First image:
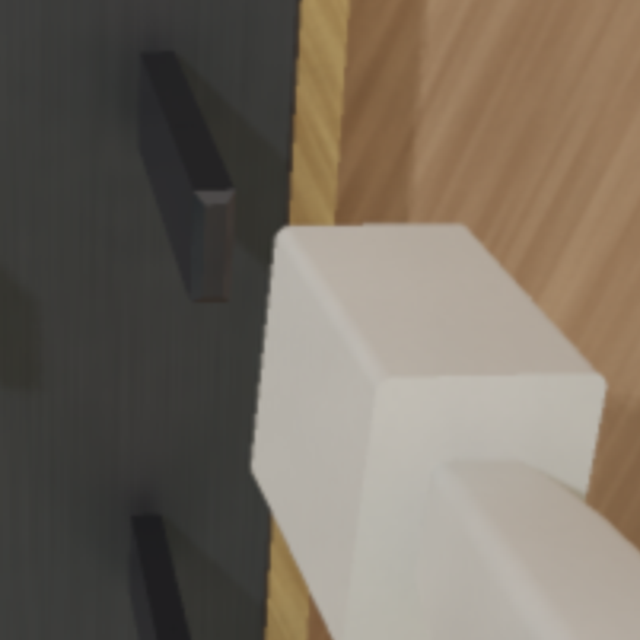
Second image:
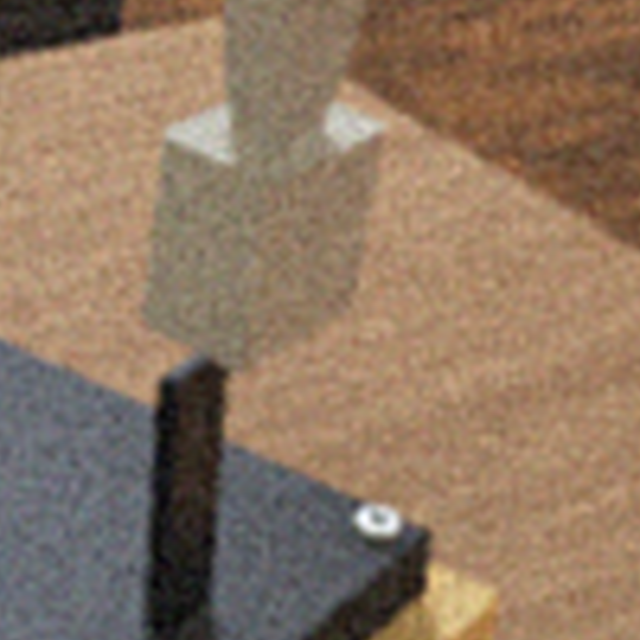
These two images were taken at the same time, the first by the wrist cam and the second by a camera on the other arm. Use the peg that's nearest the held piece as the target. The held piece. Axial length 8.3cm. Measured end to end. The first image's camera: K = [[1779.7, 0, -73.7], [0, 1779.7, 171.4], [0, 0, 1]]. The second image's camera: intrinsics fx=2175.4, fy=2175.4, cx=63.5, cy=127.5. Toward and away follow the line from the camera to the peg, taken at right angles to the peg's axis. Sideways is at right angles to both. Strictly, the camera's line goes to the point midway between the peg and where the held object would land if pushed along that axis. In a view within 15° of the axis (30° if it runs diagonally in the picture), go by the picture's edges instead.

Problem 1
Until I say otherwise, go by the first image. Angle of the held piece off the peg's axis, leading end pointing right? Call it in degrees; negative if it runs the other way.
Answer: -4

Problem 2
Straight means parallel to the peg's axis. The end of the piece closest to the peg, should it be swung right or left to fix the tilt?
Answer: It should be swung right.

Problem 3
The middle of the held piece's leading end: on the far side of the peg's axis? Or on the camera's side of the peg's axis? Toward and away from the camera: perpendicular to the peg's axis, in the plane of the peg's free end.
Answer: Far side

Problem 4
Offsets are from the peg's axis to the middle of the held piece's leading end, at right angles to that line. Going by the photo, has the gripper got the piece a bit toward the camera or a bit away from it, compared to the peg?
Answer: A bit away from the camera, 7 mm.

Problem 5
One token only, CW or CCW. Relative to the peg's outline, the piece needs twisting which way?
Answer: CCW

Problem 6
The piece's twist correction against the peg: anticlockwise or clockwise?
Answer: The twist correction is anticlockwise.

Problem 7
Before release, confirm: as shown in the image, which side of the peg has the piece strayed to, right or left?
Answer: Right

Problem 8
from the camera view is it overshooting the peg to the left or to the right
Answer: to the right
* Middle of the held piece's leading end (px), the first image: (357, 352)
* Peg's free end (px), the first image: (214, 251)
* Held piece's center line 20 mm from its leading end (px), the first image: (452, 496)
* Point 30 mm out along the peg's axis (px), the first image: (289, 447)
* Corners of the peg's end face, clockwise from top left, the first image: (205, 204), (226, 204), (222, 297), (202, 297)
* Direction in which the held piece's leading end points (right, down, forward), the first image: [-0.08, -0.37, 0.92]
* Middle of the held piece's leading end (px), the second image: (248, 315)
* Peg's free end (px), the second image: (194, 361)
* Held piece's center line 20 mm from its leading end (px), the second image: (272, 155)
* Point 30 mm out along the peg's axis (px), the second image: (210, 125)
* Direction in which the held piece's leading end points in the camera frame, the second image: [-0.09, 0.89, 0.45]
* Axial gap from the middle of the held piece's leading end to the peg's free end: 1.1 cm
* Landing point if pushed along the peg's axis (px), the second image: (241, 401)
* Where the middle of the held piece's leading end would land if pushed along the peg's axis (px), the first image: (325, 287)
